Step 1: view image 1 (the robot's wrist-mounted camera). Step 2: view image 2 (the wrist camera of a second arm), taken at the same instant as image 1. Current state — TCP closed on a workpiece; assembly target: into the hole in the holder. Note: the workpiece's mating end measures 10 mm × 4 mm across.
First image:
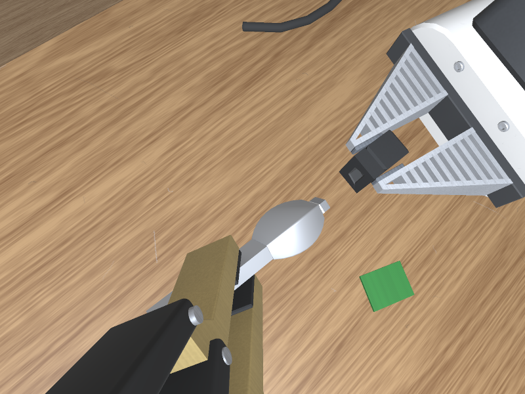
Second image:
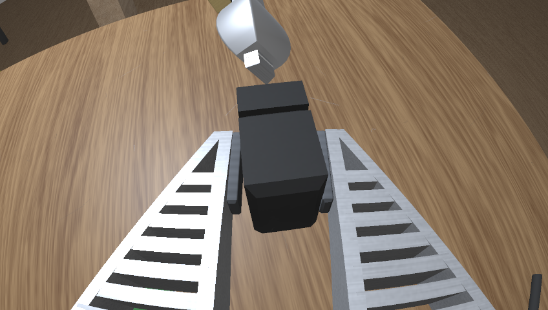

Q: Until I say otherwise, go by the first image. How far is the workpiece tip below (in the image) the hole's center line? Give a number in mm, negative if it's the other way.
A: 0.3
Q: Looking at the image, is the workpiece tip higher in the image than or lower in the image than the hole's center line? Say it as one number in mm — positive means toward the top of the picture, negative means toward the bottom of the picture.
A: -0.3
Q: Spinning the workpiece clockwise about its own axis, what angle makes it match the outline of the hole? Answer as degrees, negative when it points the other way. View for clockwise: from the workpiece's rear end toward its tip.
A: -35
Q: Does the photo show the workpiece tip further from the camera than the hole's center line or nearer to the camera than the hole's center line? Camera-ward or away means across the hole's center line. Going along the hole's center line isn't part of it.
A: further
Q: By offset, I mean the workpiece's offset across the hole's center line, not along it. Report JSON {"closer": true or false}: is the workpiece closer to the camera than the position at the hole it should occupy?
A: {"closer": false}
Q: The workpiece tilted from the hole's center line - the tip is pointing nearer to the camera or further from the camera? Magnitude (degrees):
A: 3° further
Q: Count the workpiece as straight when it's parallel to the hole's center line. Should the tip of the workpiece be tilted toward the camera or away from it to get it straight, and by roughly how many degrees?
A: Toward the camera, 3°
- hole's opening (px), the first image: [355, 175]
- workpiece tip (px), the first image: [321, 201]
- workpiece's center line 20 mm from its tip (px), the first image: [289, 227]
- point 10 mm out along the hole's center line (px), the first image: [339, 187]
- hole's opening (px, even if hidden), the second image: [270, 116]
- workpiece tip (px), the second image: [262, 73]
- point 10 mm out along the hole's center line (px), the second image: [265, 86]
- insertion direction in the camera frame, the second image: [0.13, 0.81, -0.58]
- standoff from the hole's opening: 19.6 mm
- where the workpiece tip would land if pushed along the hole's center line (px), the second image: [270, 126]
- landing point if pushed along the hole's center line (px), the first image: [352, 178]
